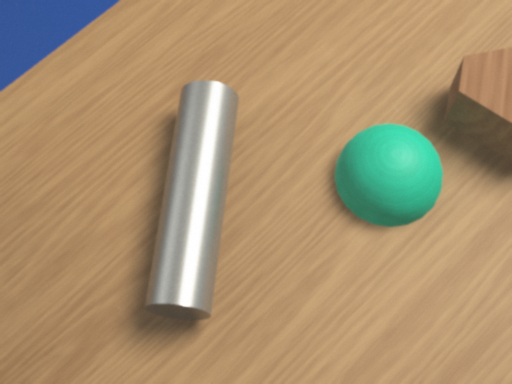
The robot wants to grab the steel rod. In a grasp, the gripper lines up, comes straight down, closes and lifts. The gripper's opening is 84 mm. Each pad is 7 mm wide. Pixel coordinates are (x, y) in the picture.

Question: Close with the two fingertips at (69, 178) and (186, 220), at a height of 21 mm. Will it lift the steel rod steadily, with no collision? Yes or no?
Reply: No
